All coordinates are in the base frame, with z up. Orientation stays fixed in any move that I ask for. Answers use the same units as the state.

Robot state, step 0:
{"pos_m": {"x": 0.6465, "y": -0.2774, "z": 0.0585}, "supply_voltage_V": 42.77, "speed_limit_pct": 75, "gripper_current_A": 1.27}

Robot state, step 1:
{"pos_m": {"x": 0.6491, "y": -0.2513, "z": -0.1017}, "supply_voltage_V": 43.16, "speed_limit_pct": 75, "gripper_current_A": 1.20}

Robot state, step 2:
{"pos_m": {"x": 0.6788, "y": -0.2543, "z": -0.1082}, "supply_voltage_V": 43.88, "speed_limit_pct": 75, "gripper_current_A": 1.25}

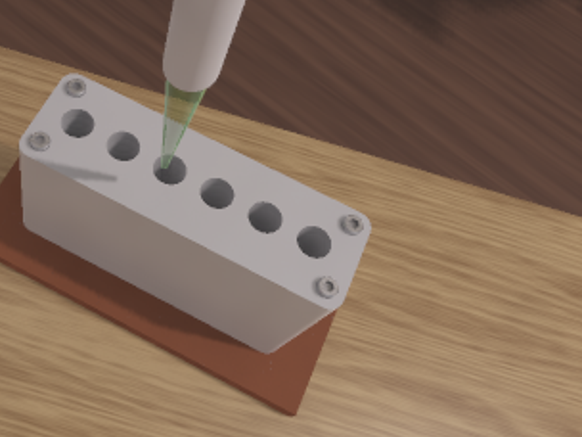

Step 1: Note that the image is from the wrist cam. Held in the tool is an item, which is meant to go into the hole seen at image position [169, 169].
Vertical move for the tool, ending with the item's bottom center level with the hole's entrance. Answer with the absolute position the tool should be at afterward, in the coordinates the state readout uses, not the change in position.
{"x": 0.6788, "y": -0.2543, "z": -0.1218}
